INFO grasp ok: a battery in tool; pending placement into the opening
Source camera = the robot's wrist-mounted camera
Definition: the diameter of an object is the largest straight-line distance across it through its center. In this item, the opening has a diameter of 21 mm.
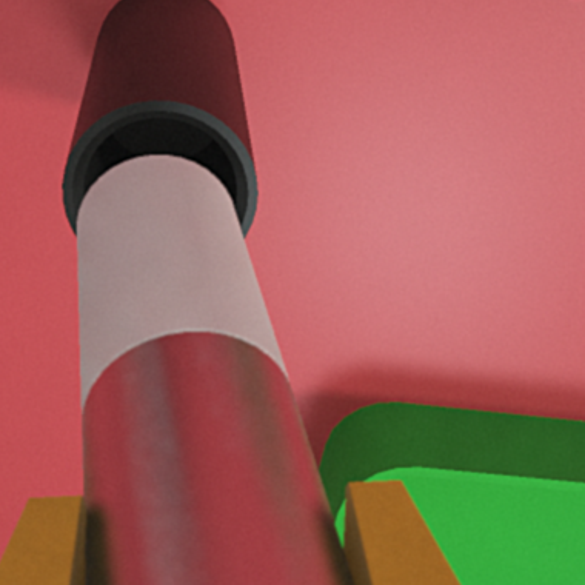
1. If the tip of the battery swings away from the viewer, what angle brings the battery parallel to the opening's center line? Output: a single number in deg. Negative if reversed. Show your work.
If it were straight, the battery would be seen about 26° from end-on
It's seen about 27° from end-on
Its back end leans 27 - 26 = 1° away from the viewer, so its tip points toward the viewer
Answer: 1
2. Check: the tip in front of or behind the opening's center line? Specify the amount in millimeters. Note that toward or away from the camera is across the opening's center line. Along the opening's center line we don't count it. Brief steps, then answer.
Tip at (156, 228), opening at (160, 196)
Gap along the axis ≈ 21.0 mm
Pushed straight in, it lands at (159, 159)
Its miss has a component of 37.3 px toward the viewer
Scale that way ≈ 6.95 px/mm
Offset = 37.3 / 6.95 = 5.4 mm
Answer: 5.4 mm in front
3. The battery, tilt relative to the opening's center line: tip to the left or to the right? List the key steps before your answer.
Tip at (156, 228)
50 mm back along its center line: (210, 541)
If it were straight, that would be at (143, 532)
The difference has a component of 67.2 px to the right
At about 13.73 px/mm, that's 67.2 / 13.73 = 4.9 mm
Its back end leans asin(4.9 / 50) = 6° that way, so its tip points to the left
Answer: left
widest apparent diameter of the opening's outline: 154 px
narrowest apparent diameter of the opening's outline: 142 px
